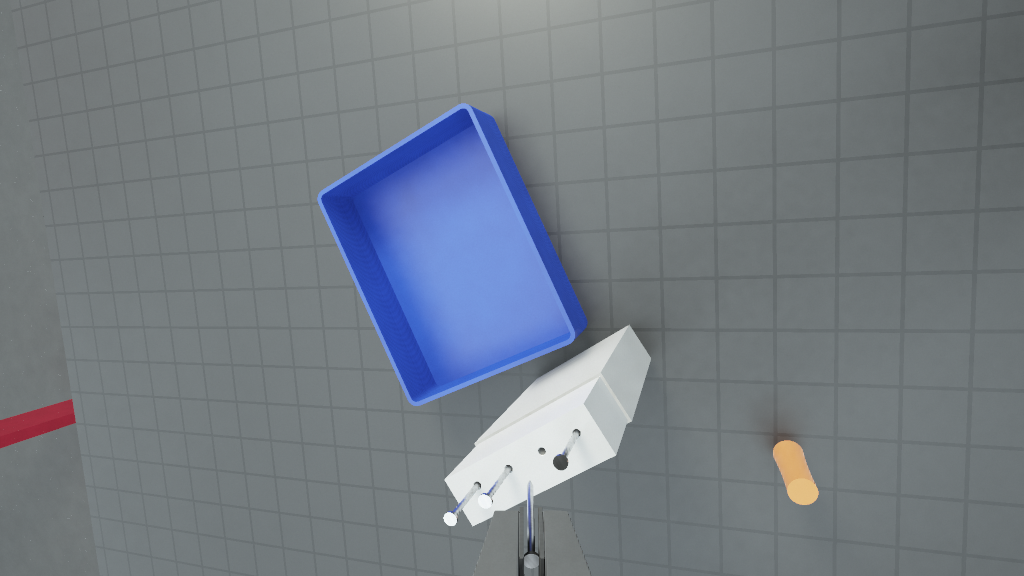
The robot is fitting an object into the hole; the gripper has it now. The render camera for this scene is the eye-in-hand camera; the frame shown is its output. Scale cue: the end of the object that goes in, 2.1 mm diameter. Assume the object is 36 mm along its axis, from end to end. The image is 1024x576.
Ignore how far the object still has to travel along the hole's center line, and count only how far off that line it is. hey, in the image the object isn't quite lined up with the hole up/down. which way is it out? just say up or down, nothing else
down
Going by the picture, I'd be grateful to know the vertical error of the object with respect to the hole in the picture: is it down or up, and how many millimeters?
Down, 5.3 mm
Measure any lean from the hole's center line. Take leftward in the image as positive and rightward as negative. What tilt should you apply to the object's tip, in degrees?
-17°
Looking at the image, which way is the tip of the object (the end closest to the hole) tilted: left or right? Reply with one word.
left
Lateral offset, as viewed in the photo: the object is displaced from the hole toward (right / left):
Left
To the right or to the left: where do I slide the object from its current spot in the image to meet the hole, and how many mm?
To the right, 0.9 mm
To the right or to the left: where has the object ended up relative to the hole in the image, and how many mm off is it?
To the left, 0.9 mm
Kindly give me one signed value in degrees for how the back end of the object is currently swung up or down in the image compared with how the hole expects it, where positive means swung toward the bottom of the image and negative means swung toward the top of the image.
+8°
